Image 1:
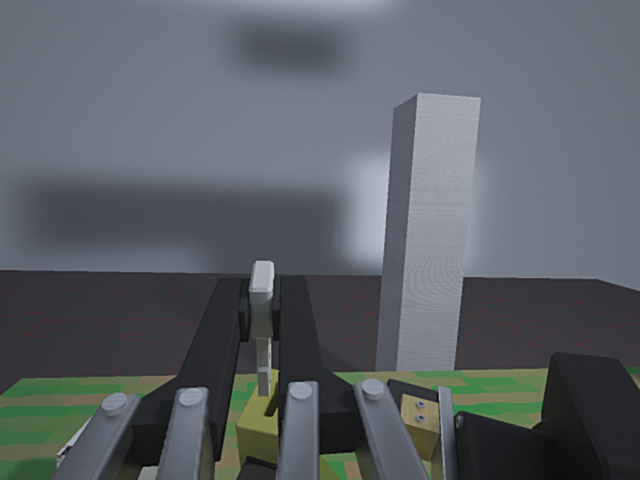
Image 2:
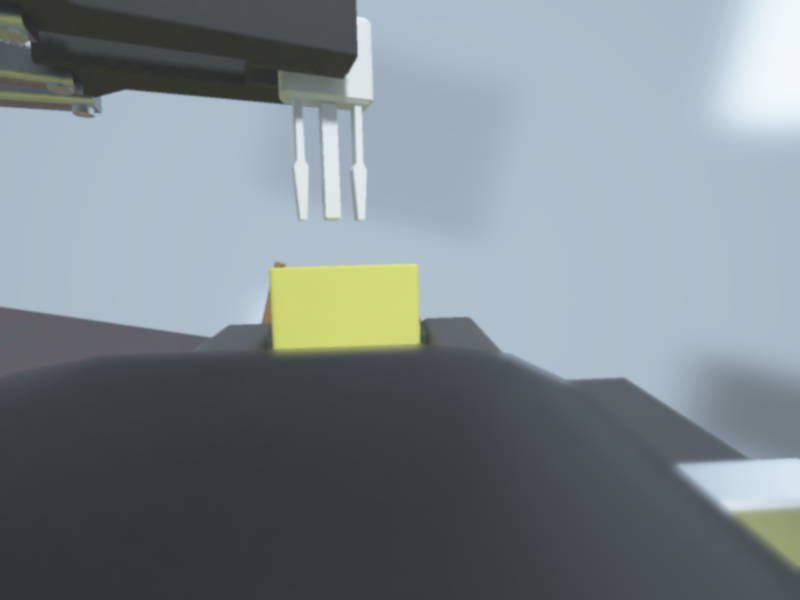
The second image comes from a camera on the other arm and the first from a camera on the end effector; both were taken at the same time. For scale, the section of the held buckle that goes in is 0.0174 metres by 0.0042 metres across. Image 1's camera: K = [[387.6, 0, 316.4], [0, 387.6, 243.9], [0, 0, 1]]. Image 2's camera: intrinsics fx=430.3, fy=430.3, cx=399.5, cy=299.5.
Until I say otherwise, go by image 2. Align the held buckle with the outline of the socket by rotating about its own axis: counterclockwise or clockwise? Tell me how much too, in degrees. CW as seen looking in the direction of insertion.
Clockwise, 18°
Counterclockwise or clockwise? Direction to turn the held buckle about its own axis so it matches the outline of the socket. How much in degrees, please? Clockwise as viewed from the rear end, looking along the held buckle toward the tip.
Clockwise, 18°
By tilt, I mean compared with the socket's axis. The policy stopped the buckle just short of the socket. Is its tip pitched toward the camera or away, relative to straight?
Its tip is pitched away from the camera.
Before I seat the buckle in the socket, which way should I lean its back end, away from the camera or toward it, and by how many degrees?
Away from the camera, by 2 degrees.
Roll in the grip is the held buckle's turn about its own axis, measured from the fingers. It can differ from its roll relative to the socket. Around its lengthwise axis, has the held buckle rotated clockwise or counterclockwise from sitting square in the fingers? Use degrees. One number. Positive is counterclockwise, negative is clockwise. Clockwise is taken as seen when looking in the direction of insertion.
0
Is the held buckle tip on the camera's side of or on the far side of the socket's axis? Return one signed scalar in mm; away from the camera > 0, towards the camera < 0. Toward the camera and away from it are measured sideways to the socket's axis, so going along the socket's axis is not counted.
+2.3
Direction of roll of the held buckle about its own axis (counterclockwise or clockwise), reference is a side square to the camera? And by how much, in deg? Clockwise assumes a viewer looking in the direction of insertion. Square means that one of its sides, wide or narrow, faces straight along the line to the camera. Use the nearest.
Counterclockwise, 12°
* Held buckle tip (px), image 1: (264, 381)
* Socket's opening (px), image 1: (274, 398)
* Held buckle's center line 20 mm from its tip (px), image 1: (263, 337)
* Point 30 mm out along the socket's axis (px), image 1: (270, 335)
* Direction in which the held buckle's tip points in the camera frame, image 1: [-0.03, 0.92, 0.39]
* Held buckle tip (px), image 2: (331, 220)
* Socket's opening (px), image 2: (347, 266)
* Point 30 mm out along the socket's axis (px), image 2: (342, 138)
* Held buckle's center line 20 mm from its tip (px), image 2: (328, 134)
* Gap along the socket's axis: 11.2 mm
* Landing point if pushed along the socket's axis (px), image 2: (333, 266)
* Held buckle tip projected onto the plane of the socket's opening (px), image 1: (266, 403)
